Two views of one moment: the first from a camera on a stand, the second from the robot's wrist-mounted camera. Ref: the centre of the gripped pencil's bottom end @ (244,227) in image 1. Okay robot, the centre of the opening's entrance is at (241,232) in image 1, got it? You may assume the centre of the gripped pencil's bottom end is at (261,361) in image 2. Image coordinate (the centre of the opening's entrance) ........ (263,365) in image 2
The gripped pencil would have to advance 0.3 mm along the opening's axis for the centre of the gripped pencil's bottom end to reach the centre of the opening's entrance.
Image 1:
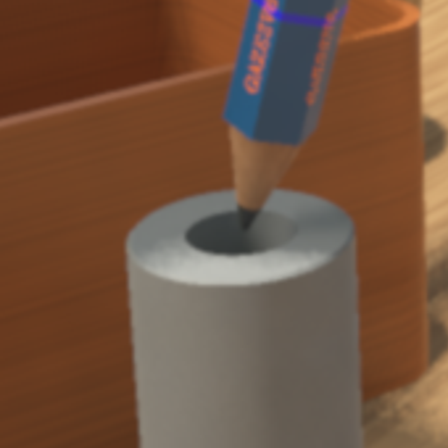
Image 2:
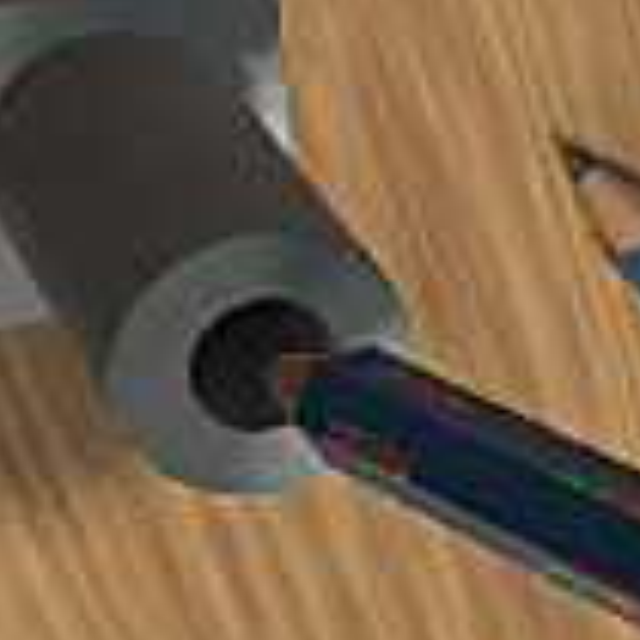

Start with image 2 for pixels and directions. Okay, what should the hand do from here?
Swing the gripped pencil's tail end 16 degrees left, pivoting on its leading end. Then push it straight in.
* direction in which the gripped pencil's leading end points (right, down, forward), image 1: [-0.28, 0.89, 0.37]
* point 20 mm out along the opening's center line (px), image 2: (336,470)
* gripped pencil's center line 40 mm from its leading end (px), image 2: (527,492)
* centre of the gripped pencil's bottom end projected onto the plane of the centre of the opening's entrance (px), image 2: (260,360)
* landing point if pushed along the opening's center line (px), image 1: (244,230)
